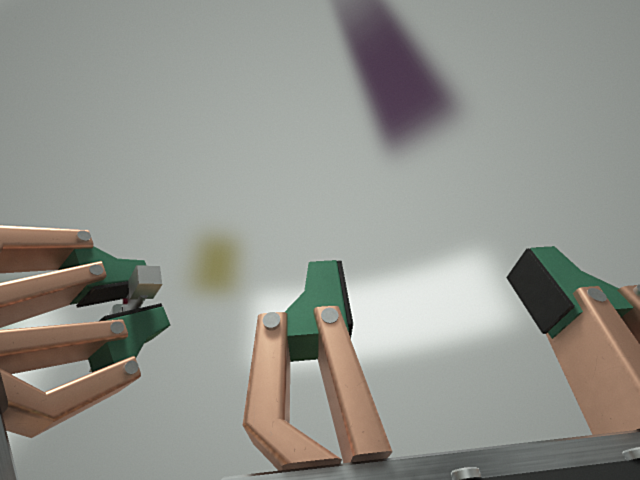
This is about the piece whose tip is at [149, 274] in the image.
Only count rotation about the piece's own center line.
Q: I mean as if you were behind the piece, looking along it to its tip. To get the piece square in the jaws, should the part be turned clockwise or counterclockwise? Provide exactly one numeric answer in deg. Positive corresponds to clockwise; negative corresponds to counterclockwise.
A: 16
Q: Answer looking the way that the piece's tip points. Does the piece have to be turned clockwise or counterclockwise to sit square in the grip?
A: clockwise
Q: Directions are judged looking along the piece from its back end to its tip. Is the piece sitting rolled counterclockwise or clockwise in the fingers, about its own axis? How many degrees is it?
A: counterclockwise, 16 deg
